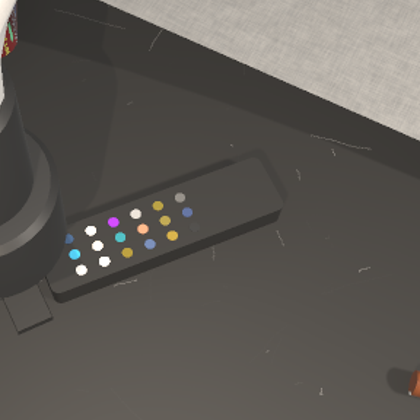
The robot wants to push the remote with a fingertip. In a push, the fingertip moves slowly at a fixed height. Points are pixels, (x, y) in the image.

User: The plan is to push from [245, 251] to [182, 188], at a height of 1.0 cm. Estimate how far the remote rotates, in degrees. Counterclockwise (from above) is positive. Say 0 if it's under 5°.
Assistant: 30
